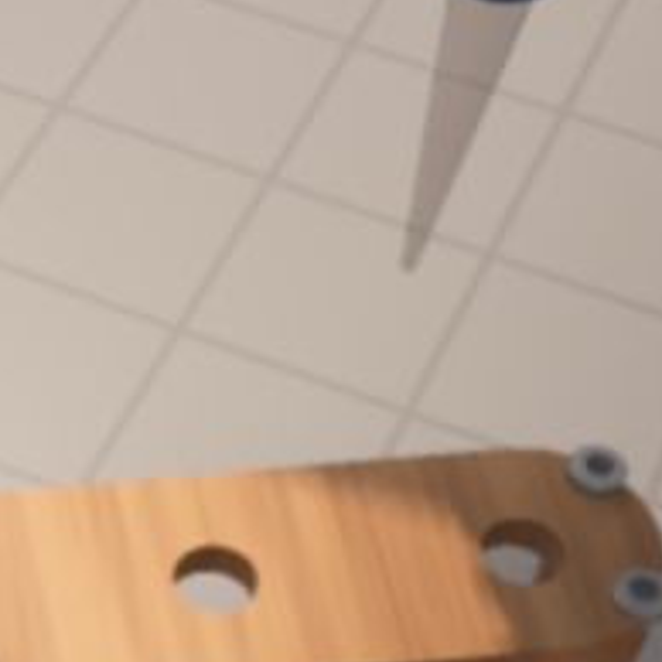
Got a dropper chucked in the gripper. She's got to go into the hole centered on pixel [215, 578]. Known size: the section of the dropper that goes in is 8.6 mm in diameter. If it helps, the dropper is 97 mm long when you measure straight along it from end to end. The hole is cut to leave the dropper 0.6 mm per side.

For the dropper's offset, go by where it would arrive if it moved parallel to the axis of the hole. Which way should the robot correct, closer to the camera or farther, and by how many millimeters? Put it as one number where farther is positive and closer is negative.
-33.0 mm

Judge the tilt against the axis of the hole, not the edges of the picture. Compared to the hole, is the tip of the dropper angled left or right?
Left.

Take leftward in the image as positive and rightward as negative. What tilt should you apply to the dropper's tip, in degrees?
-2°

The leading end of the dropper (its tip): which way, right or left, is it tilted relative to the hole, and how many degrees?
Left, 2°

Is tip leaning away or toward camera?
away

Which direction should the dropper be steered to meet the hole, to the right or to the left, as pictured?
It should be steered to the left.

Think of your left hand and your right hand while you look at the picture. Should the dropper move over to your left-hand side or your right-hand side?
It should move over to the left-hand side.
